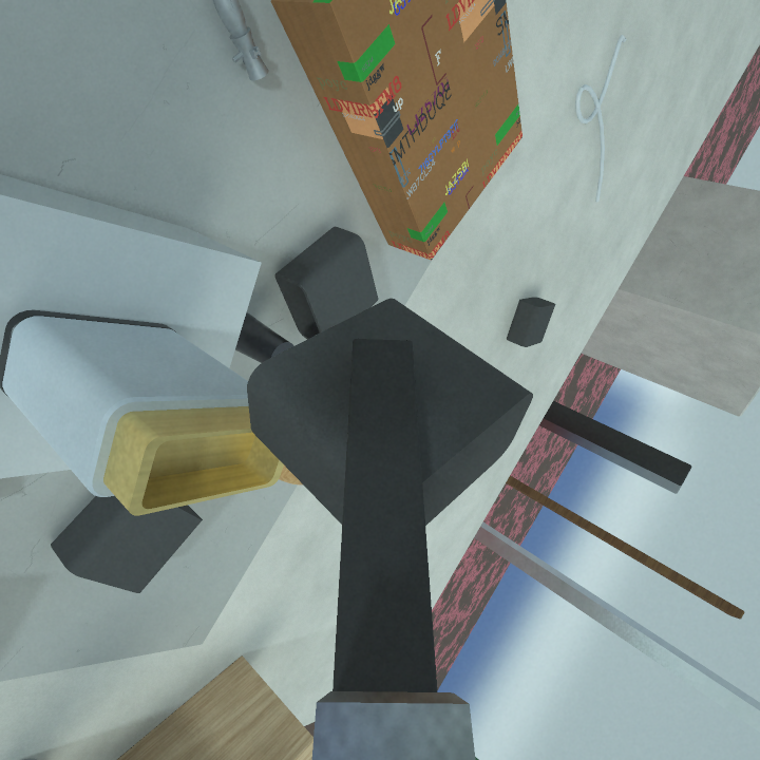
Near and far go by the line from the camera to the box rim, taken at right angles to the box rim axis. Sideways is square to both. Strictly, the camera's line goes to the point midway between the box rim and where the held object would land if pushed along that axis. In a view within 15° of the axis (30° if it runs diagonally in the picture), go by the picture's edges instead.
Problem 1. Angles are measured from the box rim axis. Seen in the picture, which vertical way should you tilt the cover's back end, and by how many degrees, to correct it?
Up, 8°
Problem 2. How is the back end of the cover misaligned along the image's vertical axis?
Tilted down
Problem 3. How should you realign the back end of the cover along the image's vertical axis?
Tilt it up
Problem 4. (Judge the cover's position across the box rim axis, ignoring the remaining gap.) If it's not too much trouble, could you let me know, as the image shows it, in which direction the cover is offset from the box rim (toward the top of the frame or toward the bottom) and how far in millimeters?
Toward the top of the frame, 27.1 mm
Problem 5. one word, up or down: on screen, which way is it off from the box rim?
up
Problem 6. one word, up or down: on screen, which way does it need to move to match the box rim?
down
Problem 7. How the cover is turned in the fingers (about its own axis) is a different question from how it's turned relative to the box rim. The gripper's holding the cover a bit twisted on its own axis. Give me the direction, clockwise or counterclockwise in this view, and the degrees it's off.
Clockwise, 2°
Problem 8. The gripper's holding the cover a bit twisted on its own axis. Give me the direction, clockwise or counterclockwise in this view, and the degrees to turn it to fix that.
Counterclockwise, 2°
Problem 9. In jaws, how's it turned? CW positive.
+2°
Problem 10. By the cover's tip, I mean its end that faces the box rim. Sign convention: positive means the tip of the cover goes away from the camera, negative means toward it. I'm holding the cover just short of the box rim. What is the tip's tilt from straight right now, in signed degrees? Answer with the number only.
-6
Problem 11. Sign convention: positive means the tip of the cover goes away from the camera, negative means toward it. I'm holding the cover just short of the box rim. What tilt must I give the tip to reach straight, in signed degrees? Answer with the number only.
6
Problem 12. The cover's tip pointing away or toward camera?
toward
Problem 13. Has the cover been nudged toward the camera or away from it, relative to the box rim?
Away from it
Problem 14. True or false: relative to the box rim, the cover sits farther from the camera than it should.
True
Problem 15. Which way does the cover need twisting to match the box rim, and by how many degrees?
Clockwise, 32°
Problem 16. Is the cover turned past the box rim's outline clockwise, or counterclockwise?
counterclockwise
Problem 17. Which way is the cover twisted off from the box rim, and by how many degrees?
Counterclockwise, 32°
